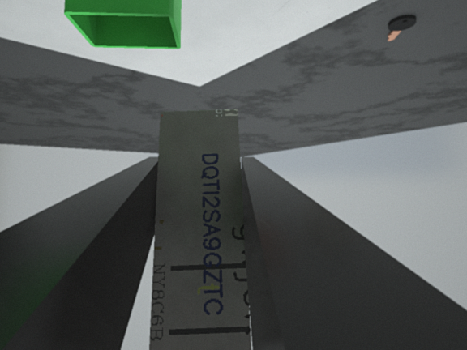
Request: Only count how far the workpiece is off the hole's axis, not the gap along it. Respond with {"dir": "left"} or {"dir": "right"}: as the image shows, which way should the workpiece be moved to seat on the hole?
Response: {"dir": "left"}

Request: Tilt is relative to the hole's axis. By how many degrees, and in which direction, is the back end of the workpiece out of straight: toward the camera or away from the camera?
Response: 16°, toward the camera

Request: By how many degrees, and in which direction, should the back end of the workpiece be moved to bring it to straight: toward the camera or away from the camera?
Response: 16°, away from the camera

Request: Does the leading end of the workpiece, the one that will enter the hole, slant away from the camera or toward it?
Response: away

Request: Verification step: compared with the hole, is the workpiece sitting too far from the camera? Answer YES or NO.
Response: YES

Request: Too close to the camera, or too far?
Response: Too far.

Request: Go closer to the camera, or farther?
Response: Closer.
